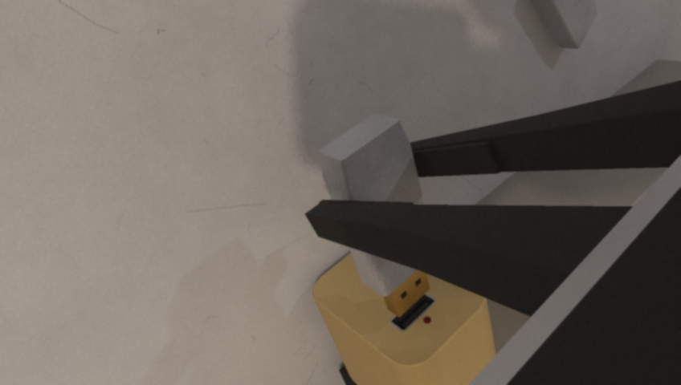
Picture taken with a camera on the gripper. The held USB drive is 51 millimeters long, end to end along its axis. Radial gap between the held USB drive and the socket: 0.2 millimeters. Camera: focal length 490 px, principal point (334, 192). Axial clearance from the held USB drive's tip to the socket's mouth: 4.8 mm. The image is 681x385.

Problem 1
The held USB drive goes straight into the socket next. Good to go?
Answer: Yes. It's lined up and straight, so guide it straight in.
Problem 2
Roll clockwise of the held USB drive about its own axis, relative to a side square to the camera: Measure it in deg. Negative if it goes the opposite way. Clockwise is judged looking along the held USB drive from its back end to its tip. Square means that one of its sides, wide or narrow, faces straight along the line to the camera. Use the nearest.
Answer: -33
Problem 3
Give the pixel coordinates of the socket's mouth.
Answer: (413, 311)
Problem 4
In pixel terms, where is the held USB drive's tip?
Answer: (409, 299)
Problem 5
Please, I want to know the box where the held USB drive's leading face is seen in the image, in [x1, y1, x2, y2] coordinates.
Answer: [387, 281, 430, 318]
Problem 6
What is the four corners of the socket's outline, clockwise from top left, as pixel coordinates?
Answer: (390, 321), (421, 292), (435, 300), (403, 330)
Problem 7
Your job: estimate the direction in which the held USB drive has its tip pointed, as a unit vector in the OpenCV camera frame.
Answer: [0.29, 0.78, 0.55]
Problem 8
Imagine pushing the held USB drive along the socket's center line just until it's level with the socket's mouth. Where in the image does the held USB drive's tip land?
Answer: (412, 311)
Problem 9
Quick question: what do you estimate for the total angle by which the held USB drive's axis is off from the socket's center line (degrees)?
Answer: 0 degrees
